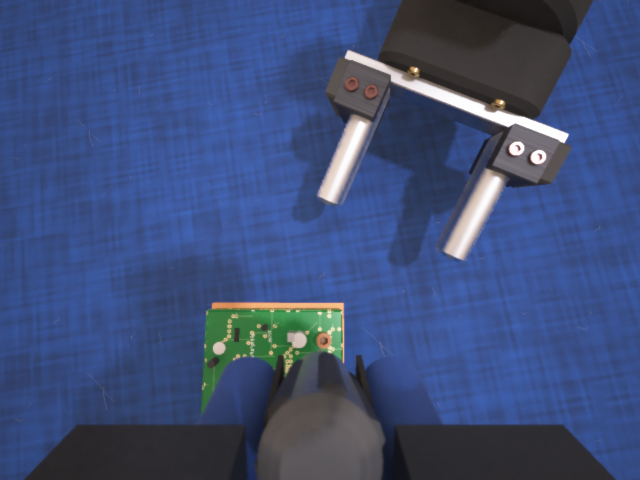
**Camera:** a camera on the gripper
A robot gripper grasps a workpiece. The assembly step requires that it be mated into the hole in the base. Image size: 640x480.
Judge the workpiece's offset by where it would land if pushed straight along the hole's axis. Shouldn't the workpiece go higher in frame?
Yes
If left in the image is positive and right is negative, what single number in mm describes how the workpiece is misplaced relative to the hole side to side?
+2.8 mm
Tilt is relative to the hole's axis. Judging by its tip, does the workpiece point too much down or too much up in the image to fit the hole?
down
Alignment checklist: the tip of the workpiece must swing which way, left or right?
left
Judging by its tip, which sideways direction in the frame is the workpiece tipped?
Right
